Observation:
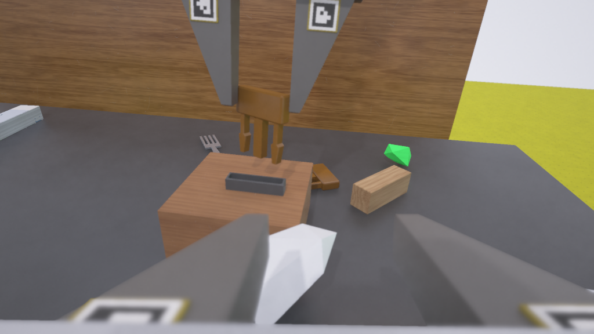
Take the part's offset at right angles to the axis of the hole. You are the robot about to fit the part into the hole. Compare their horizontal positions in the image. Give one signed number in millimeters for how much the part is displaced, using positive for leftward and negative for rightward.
-3 mm
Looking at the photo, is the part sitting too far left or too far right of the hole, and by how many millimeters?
Too far right, 3 mm
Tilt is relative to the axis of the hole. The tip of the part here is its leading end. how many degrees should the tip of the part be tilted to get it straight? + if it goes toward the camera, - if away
-4°
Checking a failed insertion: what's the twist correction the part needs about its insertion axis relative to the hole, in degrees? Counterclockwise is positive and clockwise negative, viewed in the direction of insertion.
29°
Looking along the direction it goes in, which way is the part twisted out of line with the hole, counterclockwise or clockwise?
It's twisted 29° clockwise out of line.
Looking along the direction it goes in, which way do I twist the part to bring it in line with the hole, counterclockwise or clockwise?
Twist it 29° counterclockwise.
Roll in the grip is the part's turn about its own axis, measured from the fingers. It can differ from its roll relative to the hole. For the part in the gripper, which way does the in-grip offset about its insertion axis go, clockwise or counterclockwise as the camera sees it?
clockwise
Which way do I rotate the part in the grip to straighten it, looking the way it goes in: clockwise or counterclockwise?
counterclockwise
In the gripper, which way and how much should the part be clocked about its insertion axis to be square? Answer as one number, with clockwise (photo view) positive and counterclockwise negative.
-29°
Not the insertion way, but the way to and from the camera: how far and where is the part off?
3 mm too far from the camera
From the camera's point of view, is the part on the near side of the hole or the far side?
The far side.
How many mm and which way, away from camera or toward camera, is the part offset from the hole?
3 mm away from the camera.
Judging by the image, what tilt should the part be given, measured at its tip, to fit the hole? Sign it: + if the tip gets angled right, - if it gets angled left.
2°
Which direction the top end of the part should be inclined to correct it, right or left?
It should be inclined to the left.
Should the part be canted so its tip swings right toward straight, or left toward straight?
Right
